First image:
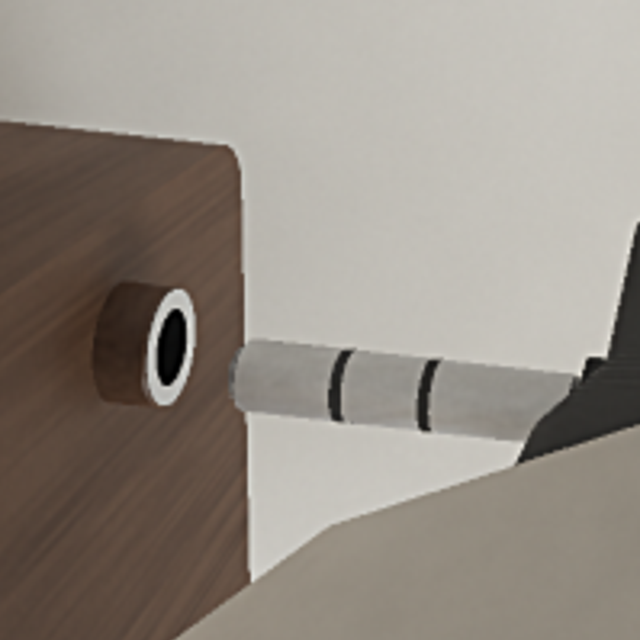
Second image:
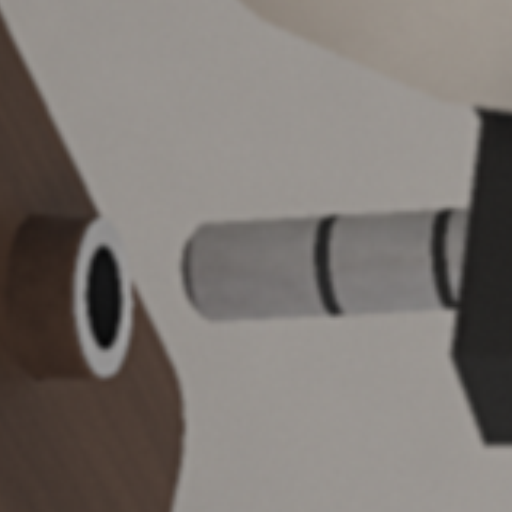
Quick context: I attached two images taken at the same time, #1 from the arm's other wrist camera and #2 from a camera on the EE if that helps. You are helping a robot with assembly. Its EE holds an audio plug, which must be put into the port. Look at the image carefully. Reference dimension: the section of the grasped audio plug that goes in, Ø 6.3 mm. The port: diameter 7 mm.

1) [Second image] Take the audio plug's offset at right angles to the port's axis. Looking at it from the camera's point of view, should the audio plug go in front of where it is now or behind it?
behind
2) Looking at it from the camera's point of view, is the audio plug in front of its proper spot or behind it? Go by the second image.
front
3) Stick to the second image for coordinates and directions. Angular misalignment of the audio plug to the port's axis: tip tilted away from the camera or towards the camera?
away
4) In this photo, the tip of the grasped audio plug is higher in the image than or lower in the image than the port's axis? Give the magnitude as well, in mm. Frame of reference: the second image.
higher, 2 mm
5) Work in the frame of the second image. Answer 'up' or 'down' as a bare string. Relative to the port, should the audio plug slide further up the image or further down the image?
down
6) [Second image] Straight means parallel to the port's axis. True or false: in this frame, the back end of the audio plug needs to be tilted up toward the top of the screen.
False
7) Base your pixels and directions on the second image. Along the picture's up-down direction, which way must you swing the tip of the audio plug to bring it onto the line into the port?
Upward
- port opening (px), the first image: (171, 347)
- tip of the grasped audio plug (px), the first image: (238, 373)
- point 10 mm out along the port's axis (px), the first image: (285, 358)
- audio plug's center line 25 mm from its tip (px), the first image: (525, 405)
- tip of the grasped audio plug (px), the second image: (194, 273)
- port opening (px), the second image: (104, 297)
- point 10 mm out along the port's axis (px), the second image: (253, 298)
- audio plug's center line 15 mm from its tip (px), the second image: (421, 260)
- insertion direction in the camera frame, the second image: [-1.00, -0.01, 0.08]
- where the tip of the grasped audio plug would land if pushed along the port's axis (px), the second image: (87, 272)
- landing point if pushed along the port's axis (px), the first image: (156, 365)
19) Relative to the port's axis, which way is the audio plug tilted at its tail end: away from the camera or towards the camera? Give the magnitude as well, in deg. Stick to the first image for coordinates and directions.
towards, 4 degrees
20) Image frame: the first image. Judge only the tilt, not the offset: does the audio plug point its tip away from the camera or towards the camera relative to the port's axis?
away
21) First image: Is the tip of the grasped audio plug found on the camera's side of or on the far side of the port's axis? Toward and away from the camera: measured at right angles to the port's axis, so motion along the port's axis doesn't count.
camera's side
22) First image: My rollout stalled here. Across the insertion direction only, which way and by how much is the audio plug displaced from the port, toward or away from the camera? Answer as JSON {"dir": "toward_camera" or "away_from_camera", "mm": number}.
{"dir": "toward_camera", "mm": 3}
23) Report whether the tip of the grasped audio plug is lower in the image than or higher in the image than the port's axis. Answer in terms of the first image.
lower
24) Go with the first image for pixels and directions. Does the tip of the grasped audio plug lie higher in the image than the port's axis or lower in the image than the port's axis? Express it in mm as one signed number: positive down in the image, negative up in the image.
2
